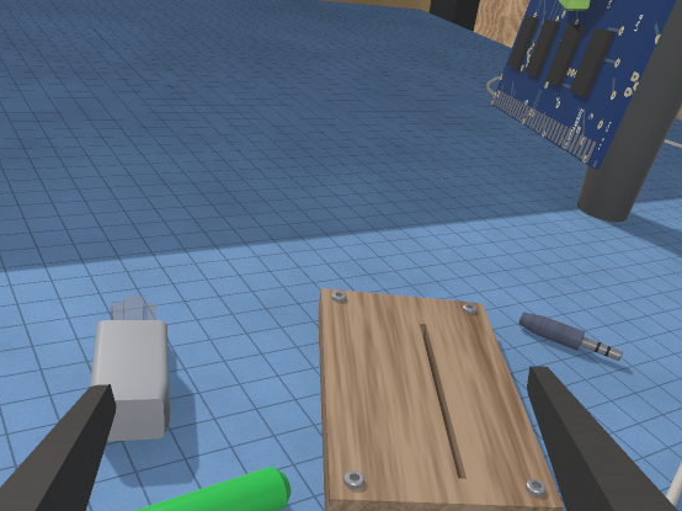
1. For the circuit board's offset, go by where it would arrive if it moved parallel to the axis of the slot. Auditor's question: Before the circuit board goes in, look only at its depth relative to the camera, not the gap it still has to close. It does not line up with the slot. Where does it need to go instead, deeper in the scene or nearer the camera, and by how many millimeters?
Nearer the camera, 3 mm
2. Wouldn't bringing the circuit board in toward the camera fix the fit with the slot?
Yes
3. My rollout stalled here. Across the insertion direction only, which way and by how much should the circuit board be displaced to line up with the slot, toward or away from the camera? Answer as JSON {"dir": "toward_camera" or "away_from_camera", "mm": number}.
{"dir": "toward_camera", "mm": 3}
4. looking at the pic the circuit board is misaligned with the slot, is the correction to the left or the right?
to the left
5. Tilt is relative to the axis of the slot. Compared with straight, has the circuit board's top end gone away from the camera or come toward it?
Away
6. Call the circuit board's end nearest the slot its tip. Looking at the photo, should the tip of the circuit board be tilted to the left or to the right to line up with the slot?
To the right.
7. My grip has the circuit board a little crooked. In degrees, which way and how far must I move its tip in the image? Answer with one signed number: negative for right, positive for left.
-7.2°
